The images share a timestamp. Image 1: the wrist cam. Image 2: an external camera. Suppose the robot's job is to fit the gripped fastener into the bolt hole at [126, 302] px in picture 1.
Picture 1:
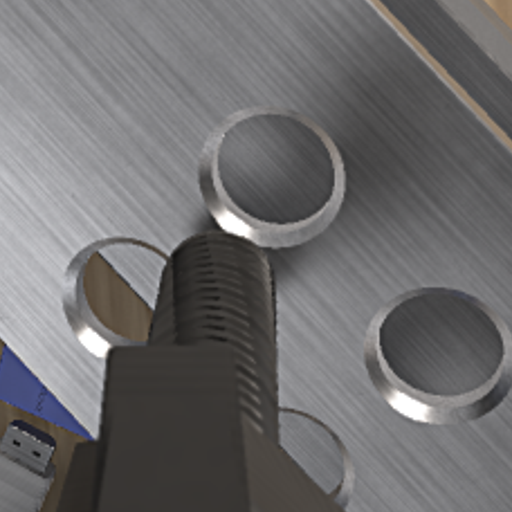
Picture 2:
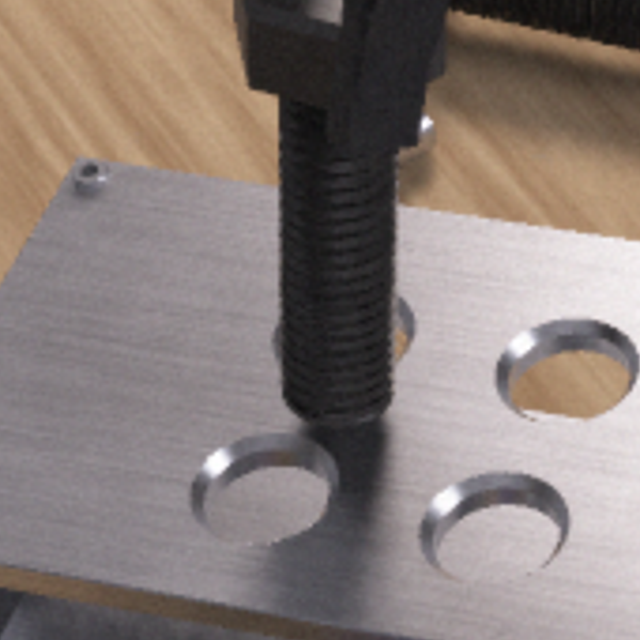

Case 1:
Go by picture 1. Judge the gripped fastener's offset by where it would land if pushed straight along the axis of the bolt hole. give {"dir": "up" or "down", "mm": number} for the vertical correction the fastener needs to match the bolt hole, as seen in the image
{"dir": "down", "mm": 9}

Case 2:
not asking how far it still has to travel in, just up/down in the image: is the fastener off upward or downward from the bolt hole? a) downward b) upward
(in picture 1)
b

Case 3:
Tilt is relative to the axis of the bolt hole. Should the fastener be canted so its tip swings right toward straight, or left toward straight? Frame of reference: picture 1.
Right

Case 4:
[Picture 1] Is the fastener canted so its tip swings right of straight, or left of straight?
Left

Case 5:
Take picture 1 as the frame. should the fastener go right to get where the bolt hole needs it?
no

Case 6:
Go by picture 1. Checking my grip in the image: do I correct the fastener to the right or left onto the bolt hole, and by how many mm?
Left, 18 mm
